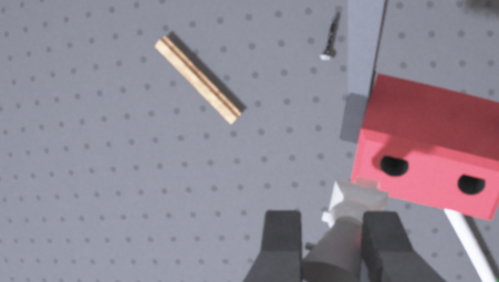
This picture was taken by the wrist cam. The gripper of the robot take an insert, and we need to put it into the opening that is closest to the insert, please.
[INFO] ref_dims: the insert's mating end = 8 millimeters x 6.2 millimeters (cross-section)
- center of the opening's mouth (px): [394, 165]

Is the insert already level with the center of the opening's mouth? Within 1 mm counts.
no

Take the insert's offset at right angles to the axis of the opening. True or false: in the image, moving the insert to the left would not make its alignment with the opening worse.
False

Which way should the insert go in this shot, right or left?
It should go right.
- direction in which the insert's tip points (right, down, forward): [0.25, -0.28, 0.93]

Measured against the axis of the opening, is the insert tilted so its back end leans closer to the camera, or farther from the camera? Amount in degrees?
closer, 22°

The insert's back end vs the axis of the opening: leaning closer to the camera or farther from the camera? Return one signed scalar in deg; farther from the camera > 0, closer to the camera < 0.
-22
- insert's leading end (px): [366, 184]
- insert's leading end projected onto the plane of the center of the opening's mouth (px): [371, 167]
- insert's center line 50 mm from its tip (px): [342, 243]

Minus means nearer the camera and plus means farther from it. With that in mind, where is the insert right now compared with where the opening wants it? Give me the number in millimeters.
+2.6 mm

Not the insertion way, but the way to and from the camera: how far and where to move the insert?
2.6 mm closer to the camera
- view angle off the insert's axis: 16°
